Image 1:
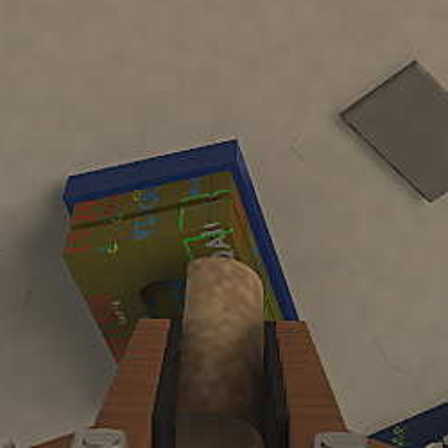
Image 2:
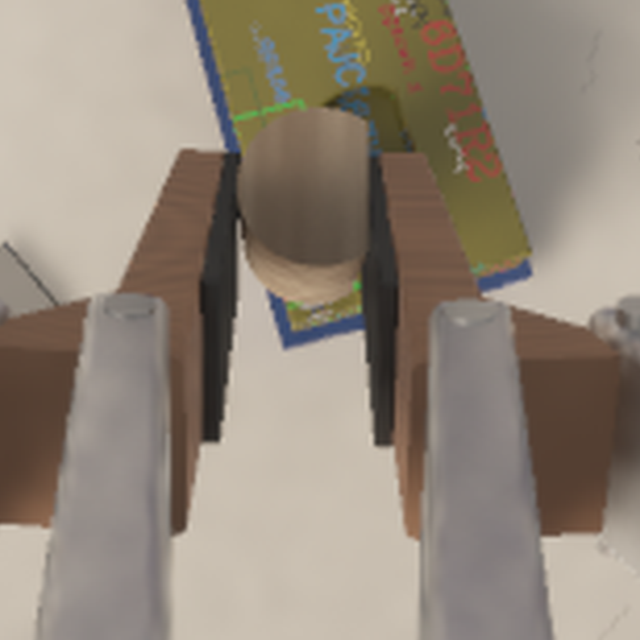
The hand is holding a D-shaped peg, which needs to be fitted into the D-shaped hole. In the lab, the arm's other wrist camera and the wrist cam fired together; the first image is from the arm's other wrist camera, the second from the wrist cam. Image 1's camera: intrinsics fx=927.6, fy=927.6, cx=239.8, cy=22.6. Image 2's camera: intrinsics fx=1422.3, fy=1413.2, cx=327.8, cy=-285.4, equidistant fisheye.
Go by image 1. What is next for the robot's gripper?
Swing the D-shaped peg's back end 2.1 deg toward the camera, pivoting on its tip. Twist it 16.8 deg counterclockwise, as seen from its back end. Shift the D-shaped peg 8.0 mm left and 14.8 mm away from the camera. Then guide it straight in.
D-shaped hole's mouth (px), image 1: (175, 313)
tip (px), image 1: (215, 291)
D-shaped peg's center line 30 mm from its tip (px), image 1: (208, 424)
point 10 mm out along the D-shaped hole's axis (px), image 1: (172, 350)
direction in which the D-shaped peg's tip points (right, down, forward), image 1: [0.02, -0.53, 0.85]
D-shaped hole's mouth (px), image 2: (372, 148)
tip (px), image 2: (311, 237)
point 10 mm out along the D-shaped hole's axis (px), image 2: (375, 134)
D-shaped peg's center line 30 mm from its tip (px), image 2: (318, 193)
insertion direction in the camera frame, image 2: [-0.02, 0.49, 0.87]
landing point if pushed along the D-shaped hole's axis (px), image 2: (311, 244)
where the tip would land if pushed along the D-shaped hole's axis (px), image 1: (216, 263)
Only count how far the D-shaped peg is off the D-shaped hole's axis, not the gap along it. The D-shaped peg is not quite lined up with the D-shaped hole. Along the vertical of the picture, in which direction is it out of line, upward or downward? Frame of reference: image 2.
Downward
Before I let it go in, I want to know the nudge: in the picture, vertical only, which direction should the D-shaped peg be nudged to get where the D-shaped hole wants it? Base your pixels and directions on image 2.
Up
